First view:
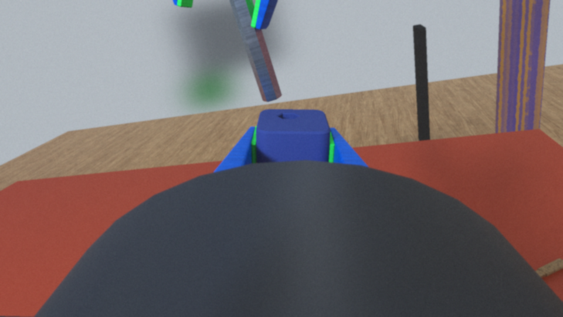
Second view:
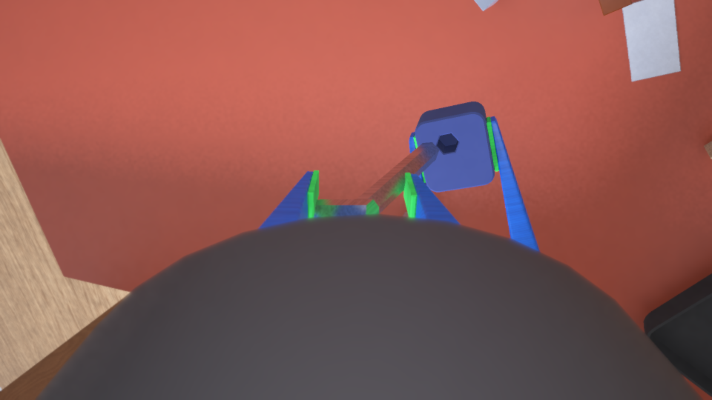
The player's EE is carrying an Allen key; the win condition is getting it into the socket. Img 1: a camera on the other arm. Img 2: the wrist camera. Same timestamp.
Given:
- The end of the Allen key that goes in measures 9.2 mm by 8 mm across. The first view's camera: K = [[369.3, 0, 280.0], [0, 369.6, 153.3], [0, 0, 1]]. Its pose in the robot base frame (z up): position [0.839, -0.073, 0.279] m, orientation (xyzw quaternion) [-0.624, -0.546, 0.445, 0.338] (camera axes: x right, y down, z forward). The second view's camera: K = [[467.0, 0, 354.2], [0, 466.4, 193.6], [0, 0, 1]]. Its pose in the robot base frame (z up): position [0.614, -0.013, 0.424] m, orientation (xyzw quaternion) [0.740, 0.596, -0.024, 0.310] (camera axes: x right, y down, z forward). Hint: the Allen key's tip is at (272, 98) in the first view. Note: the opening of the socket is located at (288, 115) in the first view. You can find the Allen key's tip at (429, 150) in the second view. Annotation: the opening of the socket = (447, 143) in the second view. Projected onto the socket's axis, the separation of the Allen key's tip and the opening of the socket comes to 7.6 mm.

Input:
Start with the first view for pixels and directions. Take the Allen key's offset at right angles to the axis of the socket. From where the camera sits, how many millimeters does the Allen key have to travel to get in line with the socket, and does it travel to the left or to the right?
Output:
7.2 mm, to the right

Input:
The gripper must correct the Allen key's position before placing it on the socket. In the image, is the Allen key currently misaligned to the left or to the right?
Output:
To the left

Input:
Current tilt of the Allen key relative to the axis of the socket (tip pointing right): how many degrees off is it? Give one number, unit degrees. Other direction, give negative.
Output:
18

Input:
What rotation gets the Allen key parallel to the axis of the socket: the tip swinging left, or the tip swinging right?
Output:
Left

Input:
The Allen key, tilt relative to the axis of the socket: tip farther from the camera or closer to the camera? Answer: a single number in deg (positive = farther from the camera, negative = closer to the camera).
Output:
-1
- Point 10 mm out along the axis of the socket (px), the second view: (446, 151)
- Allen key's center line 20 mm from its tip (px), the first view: (258, 55)
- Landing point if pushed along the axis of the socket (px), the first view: (272, 115)
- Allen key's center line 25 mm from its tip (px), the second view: (405, 172)
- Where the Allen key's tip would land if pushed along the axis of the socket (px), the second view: (431, 145)
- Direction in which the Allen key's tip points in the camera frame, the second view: [0.51, -0.42, 0.75]
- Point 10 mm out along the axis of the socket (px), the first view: (288, 94)
